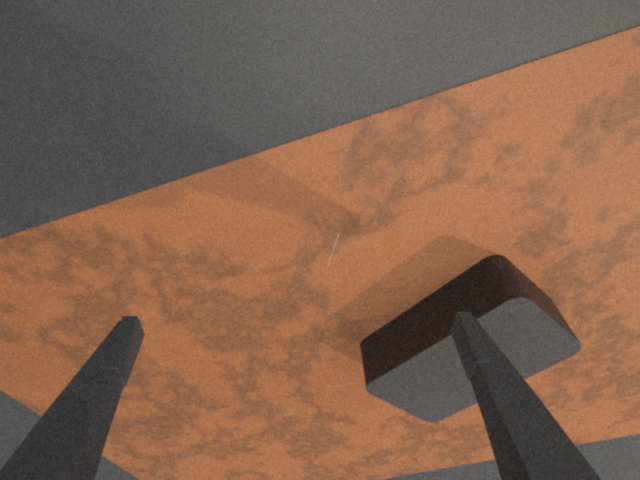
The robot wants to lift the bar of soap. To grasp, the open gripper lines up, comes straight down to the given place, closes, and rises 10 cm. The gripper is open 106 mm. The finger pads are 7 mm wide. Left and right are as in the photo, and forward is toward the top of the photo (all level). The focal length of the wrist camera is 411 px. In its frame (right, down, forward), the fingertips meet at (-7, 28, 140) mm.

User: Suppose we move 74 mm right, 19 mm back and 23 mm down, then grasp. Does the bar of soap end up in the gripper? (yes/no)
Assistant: no

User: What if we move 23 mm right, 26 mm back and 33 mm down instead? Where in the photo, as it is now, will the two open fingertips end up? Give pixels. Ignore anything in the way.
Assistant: (232, 302) and (469, 300)
